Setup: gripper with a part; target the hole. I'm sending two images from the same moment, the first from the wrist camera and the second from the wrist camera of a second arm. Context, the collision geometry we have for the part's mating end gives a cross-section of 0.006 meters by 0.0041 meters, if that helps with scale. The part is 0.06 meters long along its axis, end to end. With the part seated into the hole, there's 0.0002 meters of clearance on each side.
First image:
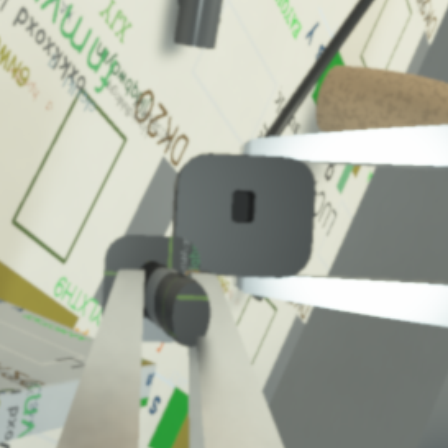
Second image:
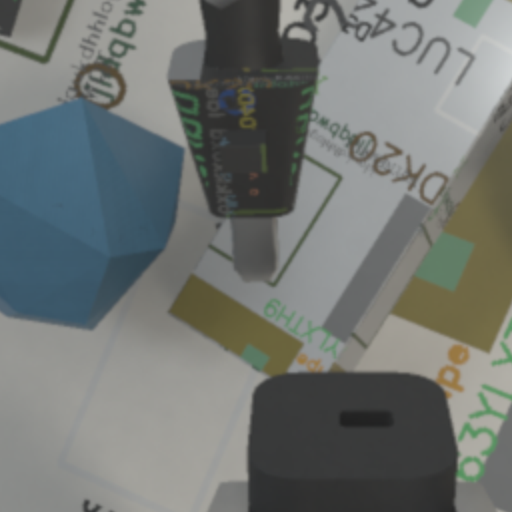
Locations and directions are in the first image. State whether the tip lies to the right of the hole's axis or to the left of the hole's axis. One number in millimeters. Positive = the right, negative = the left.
-23.4
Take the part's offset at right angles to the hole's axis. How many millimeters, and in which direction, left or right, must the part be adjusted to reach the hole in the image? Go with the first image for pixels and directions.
23.4 mm, right
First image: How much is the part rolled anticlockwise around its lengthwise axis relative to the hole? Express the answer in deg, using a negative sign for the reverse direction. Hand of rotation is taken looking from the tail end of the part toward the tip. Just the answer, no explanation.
0
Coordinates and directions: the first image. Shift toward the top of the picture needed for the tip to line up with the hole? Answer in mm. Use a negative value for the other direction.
12.7
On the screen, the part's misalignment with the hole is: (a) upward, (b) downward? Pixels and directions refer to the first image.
(b) downward
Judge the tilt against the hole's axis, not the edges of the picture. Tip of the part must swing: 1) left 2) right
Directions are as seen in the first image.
2
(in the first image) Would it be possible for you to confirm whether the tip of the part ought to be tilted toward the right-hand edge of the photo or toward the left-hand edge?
It ought to be tilted toward the right-hand edge.
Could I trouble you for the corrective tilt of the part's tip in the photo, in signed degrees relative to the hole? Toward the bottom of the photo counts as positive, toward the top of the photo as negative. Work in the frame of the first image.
+2°
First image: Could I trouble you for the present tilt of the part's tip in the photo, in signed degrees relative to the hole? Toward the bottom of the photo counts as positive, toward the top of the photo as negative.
-2°
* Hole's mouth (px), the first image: (243, 206)
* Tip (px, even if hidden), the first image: (125, 272)
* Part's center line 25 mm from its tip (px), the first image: (147, 286)
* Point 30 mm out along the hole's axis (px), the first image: (262, 205)
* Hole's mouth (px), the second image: (366, 418)
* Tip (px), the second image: (257, 277)
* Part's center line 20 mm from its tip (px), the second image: (248, 132)
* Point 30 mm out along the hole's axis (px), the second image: (373, 171)
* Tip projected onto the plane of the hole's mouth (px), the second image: (259, 342)
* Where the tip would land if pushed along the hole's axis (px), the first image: (126, 269)
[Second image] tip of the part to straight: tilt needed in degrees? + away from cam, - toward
-9°
